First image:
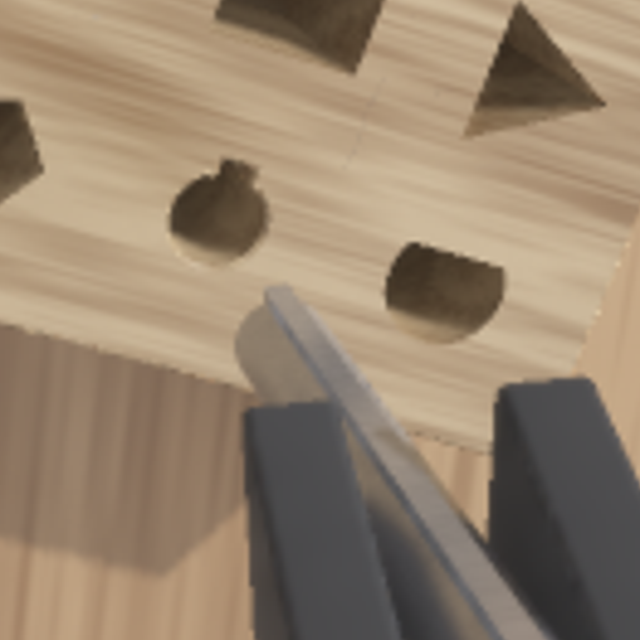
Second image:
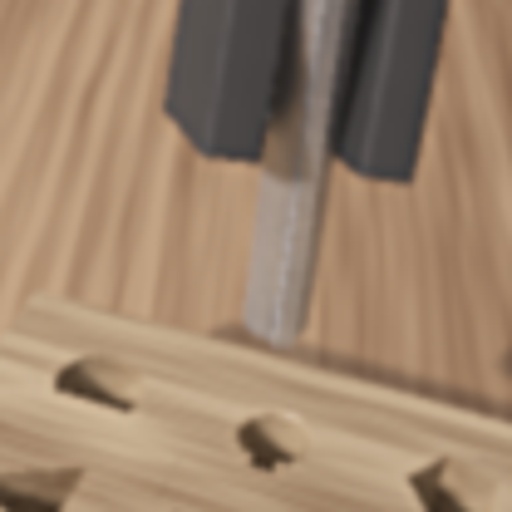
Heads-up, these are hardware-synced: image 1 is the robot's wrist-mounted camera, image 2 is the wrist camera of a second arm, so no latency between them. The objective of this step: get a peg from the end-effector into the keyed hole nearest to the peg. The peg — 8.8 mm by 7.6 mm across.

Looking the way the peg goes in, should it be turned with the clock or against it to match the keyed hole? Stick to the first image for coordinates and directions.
With it
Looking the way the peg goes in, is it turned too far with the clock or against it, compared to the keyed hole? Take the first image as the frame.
Against it
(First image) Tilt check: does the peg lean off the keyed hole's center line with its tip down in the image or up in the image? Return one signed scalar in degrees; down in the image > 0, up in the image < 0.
-0.1
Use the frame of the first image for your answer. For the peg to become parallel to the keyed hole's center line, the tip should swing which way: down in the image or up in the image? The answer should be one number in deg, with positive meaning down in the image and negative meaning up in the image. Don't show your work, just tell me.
0.1
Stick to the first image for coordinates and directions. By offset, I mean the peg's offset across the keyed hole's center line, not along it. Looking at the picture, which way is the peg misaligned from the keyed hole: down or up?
Down
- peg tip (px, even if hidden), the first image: (279, 340)
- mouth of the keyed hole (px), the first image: (218, 221)
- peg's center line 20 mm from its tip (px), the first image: (369, 477)
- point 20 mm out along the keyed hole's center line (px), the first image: (289, 324)
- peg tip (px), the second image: (275, 322)
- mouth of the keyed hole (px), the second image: (274, 437)
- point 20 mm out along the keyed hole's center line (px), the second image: (295, 305)
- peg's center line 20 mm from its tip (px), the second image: (296, 175)
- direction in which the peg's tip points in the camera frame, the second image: [-0.02, 0.72, 0.69]
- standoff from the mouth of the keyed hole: 14 mm
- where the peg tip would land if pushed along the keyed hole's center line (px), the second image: (262, 411)
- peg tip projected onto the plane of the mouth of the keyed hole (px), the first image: (231, 267)
